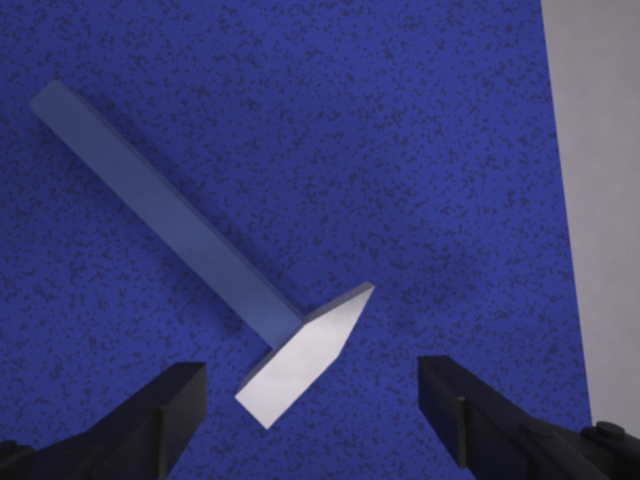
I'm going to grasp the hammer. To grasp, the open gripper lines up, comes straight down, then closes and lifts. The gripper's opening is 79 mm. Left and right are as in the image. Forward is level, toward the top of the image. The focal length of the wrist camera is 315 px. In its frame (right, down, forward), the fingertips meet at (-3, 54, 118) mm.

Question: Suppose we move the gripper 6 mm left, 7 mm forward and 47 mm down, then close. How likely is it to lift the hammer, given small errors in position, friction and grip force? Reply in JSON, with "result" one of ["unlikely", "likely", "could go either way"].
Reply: {"result": "could go either way"}

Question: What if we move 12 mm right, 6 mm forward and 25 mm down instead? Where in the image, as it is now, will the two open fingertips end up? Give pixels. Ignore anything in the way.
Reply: (251, 349) and (424, 345)
